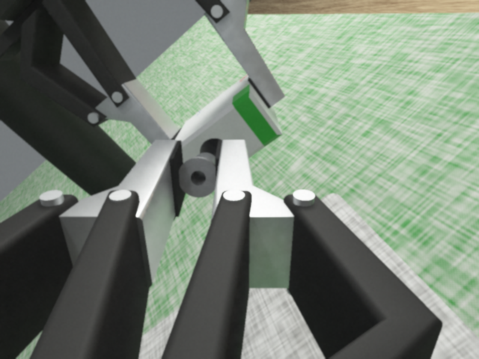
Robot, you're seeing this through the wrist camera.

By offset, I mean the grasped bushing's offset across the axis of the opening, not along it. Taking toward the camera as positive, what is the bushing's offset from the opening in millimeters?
-1.4 mm

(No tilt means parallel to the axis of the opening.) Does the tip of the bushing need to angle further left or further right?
Further left

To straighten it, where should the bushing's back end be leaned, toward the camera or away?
It should be leaned away from the camera.

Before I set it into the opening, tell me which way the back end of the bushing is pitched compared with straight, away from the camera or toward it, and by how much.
Toward the camera by 9.0°

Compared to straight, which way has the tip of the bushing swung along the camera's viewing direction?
Away from the camera

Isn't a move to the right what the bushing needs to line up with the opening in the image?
Yes

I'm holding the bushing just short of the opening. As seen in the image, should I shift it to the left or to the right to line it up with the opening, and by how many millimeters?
To the right, 2.2 mm
